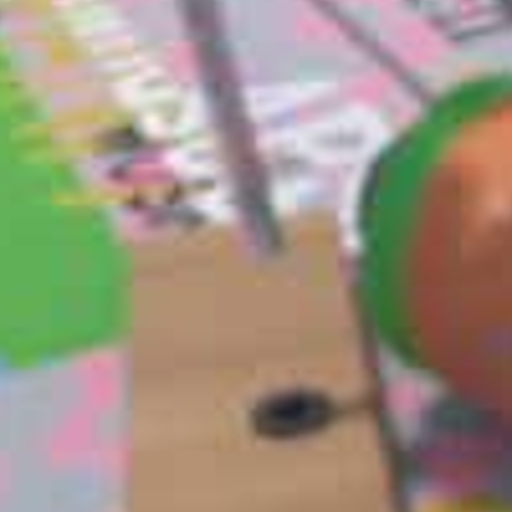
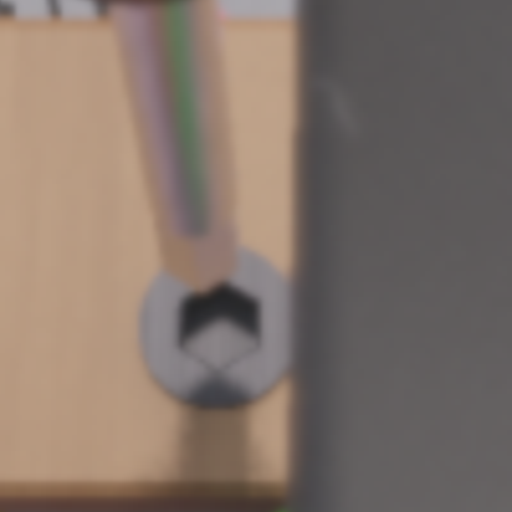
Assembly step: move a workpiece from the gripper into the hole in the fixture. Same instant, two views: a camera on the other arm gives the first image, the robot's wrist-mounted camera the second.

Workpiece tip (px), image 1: x=266, y=256
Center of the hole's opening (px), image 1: x=291, y=409
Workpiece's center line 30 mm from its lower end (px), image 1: x=203, y=17
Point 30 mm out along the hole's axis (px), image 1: x=256, y=180
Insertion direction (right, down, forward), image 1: [0.10, 0.92, 0.38]
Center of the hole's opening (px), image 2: x=218, y=323
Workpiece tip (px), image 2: x=201, y=251
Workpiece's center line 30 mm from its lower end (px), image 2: x=171, y=52
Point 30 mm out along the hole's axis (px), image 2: x=192, y=216
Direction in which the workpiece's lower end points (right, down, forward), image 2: [0.00, 0.48, 0.88]
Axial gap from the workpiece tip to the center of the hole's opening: 20.4 mm
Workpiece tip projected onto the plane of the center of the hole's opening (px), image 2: x=218, y=320
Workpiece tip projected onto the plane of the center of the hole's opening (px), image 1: x=289, y=409

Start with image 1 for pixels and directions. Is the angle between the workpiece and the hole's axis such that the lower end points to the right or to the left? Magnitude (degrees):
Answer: Right, 5°

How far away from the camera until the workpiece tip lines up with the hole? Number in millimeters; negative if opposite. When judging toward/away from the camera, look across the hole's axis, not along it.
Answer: 0.0

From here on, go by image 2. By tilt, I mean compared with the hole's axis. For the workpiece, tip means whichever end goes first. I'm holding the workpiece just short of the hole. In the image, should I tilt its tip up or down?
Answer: Up
